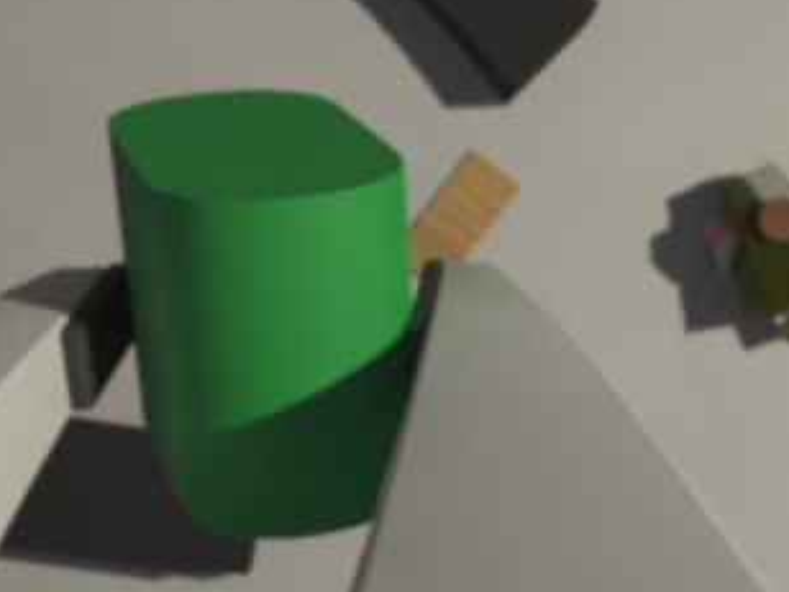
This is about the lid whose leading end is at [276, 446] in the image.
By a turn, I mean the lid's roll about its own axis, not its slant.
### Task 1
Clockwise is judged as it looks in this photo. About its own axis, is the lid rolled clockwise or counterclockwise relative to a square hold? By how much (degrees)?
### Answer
23° counterclockwise

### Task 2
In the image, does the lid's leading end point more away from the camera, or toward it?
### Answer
Away

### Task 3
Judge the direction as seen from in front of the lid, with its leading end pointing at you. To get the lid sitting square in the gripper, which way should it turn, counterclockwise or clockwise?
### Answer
Counterclockwise

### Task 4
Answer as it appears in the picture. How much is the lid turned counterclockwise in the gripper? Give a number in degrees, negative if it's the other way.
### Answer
+23
